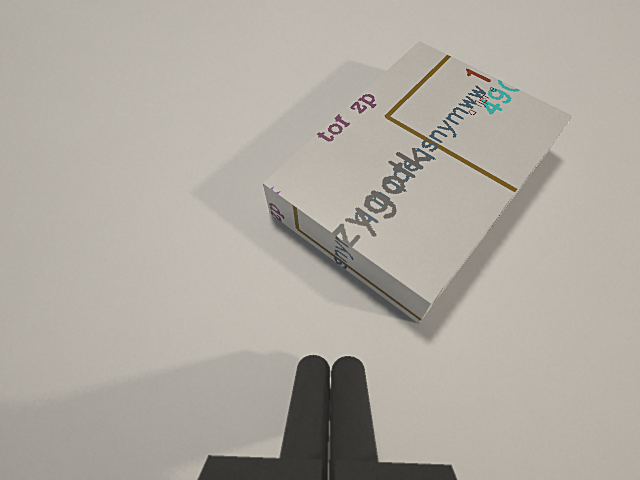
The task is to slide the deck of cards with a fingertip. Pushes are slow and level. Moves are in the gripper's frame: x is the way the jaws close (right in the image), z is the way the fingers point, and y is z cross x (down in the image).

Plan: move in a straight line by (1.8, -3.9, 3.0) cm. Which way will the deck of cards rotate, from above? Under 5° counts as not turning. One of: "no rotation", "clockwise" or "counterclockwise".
no rotation
